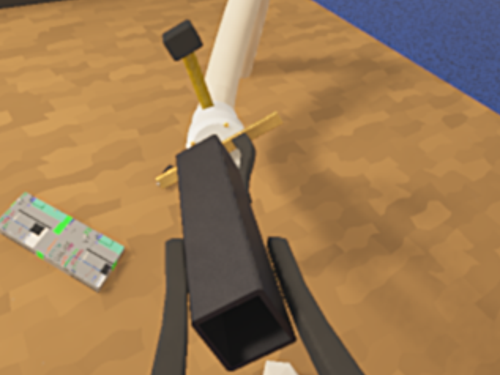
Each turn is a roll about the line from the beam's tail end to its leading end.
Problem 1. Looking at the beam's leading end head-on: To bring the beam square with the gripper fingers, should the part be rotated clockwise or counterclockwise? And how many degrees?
counterclockwise, 32 deg
